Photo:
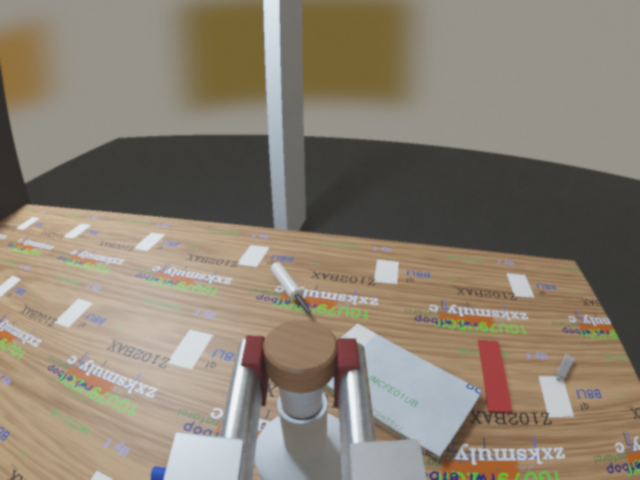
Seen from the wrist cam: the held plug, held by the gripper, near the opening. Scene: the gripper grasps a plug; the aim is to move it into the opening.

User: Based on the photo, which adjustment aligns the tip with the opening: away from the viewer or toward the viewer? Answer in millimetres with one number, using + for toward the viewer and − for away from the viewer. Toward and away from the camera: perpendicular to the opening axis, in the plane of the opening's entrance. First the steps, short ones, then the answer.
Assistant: Tip at (301, 401), opening at (302, 403)
Gap along the axis ≈ 9.5 mm
Pushed straight in, it lands at (302, 413)
Its miss has a component of 10.1 px toward the viewer
Scale that way ≈ 1.85 px/mm
Offset = 10.1 / 1.85 = 5.5 mm
Answer: -5.5
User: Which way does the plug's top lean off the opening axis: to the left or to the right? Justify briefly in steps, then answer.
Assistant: Tip at (301, 401)
30 mm back along its center line: (300, 354)
If it were straight, that would be at (297, 353)
The difference has a component of 3.0 px to the right
At about 2.82 px/mm, that's 3.0 / 2.82 = 1.1 mm
Its top leans asin(1.1 / 30) = 2° that way, so its tip points to the left
Answer: right
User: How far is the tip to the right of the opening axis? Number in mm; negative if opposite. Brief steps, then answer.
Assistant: Tip at (301, 401), opening at (302, 403)
Gap along the axis ≈ 9.5 mm
Pushed straight in, it lands at (302, 413)
Its miss has a component of 1.2 px to the left
Scale that way ≈ 2.3 px/mm
Offset = 1.2 / 2.3 = 0.5 mm
Answer: -0.5
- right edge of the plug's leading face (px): (321, 400)
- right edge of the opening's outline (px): (323, 401)
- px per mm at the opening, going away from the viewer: 1.8
